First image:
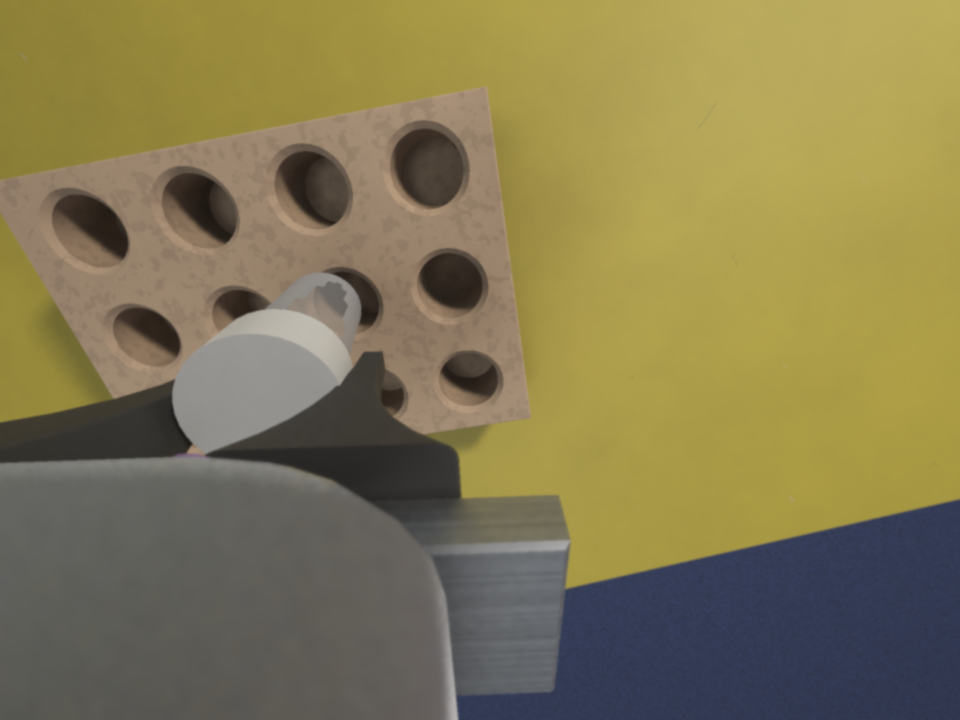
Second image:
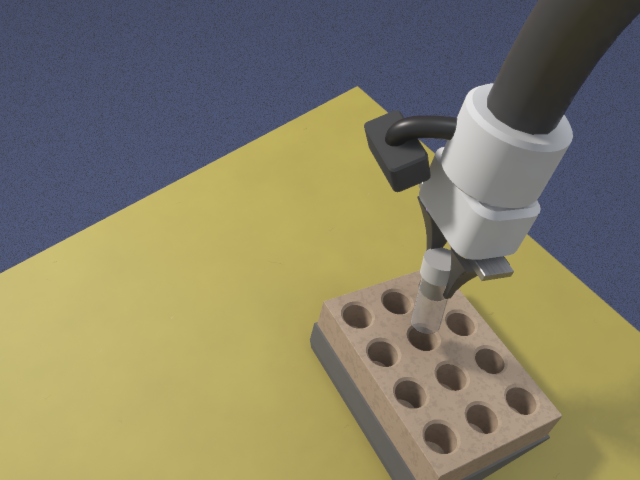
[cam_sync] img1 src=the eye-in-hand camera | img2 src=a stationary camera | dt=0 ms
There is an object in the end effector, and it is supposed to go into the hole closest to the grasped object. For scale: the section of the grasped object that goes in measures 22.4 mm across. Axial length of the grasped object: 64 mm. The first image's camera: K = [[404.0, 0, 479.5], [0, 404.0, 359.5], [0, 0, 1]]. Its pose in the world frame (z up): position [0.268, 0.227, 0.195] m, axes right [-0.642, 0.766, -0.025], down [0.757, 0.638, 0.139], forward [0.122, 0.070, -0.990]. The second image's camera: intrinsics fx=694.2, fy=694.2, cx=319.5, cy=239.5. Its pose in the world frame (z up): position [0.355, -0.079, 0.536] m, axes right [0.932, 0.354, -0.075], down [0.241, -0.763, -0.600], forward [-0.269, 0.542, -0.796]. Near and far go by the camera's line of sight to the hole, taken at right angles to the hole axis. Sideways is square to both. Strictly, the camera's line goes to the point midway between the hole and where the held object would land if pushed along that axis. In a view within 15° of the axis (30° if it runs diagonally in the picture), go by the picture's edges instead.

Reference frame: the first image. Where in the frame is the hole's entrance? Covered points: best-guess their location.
(344, 305)
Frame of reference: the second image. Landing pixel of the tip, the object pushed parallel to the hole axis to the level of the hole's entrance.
(418, 338)
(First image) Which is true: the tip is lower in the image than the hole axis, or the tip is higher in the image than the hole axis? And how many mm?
5 mm higher
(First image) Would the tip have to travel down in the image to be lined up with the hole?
yes
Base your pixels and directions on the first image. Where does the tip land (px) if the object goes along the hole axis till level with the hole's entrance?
(341, 293)
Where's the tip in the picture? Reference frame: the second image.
(425, 324)
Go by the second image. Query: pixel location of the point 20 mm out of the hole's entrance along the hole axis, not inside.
(430, 321)
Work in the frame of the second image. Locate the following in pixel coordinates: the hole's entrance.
(423, 337)
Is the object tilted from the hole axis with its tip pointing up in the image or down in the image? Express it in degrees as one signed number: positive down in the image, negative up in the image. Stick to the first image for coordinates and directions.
0.7
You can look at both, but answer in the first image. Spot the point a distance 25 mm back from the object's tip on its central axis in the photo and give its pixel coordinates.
(308, 333)
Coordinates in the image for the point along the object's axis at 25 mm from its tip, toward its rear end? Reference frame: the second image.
(431, 300)
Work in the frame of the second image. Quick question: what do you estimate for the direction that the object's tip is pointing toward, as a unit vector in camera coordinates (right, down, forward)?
[-0.10, 0.80, 0.59]
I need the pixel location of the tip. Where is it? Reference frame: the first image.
(324, 307)
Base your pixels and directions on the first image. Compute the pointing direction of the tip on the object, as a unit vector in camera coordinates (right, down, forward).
[-0.18, -0.38, 0.90]
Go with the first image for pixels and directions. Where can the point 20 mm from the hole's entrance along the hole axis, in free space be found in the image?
(326, 323)
